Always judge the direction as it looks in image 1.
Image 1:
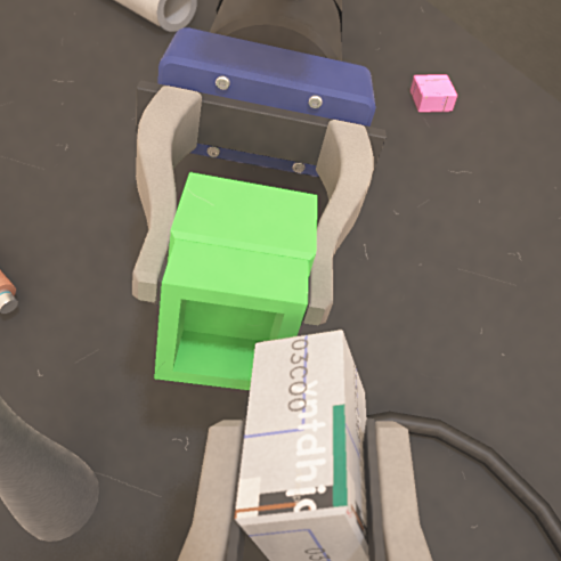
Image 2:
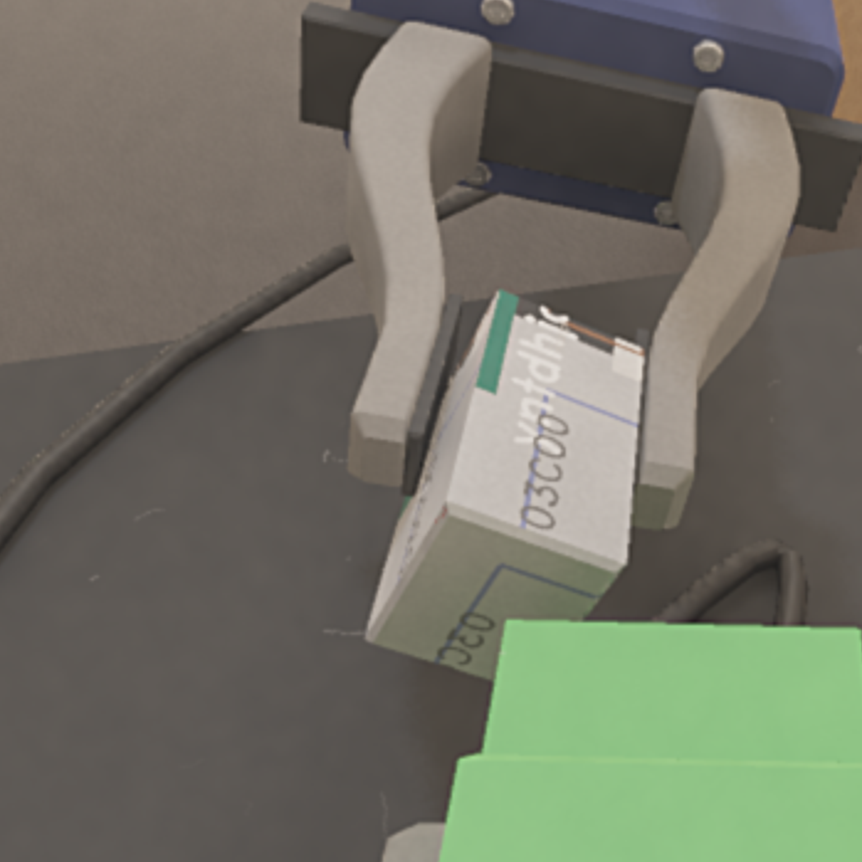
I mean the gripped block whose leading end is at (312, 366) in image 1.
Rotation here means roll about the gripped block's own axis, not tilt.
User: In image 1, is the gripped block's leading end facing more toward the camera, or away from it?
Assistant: Away

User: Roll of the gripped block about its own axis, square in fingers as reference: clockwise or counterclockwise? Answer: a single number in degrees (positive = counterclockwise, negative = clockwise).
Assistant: 15.2

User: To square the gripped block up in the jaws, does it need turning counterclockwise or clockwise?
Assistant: Clockwise
